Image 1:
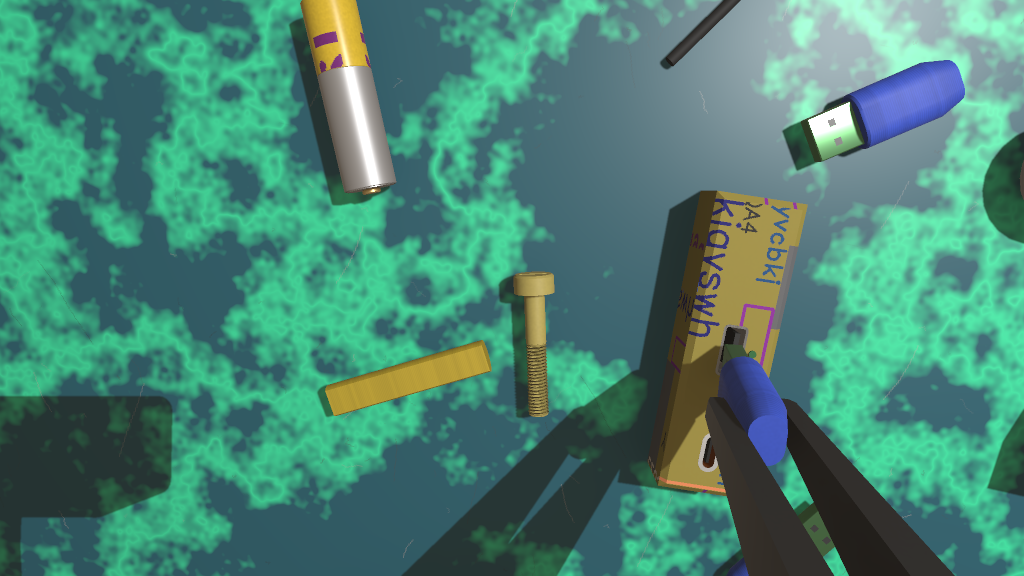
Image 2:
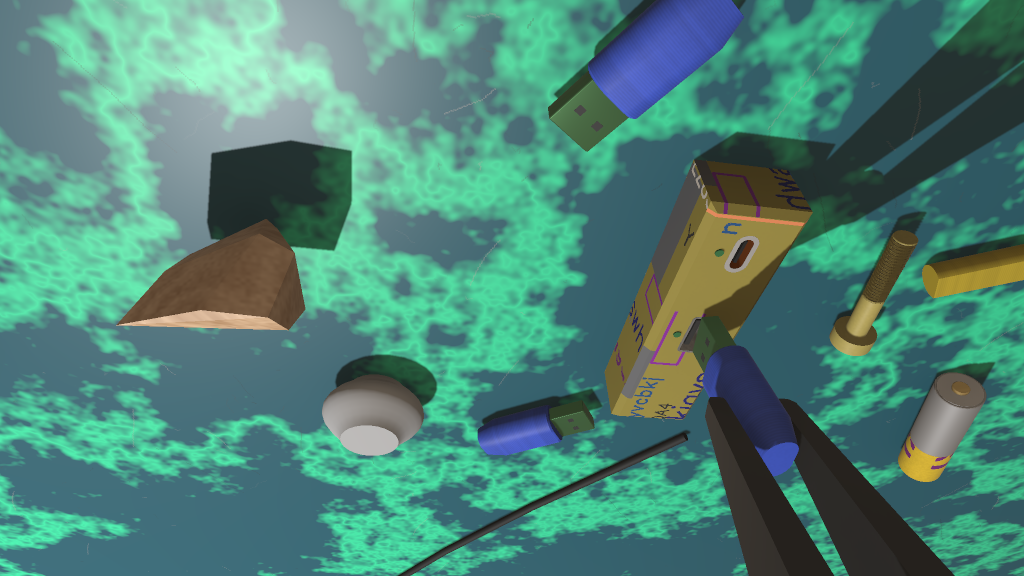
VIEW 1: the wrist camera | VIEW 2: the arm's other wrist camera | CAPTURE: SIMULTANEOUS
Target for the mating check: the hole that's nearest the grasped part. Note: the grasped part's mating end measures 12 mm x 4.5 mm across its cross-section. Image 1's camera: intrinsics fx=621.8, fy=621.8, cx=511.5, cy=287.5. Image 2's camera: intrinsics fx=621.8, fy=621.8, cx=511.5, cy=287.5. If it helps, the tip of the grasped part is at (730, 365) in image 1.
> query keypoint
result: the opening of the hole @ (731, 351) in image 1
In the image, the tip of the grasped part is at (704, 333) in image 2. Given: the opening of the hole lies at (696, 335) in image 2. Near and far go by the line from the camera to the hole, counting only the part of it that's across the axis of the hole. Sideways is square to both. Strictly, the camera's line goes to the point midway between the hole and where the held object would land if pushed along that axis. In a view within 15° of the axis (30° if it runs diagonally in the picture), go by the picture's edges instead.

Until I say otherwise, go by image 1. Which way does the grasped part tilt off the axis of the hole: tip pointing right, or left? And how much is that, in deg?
Right, 7°
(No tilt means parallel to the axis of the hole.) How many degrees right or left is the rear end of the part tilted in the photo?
7° left.
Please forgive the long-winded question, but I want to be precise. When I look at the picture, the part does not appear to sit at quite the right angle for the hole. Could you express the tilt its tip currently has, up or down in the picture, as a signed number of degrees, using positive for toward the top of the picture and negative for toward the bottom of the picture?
+7°
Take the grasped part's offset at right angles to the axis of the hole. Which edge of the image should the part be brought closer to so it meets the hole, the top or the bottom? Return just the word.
top
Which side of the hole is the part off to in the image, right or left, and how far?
Left, 1 mm
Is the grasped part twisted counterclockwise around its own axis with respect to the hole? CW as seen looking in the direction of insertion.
Yes
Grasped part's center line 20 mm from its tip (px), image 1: (747, 399)
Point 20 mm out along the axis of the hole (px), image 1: (759, 373)
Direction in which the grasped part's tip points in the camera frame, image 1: [0.15, -0.27, 0.95]
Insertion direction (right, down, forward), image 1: [0.03, -0.15, 0.99]
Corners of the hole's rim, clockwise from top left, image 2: (695, 318), (715, 320), (697, 351), (679, 349)
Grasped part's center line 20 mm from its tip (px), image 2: (738, 392)
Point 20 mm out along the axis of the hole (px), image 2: (716, 399)
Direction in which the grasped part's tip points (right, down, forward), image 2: [-0.14, -0.61, 0.78]
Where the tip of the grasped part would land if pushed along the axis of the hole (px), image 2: (702, 326)
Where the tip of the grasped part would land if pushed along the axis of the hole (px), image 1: (728, 363)
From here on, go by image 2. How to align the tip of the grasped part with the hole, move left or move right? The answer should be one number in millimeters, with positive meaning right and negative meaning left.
-2
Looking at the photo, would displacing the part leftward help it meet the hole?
Yes
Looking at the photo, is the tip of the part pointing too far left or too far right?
It's pointing too far left.
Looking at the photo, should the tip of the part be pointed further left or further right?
It should be pointed further right.
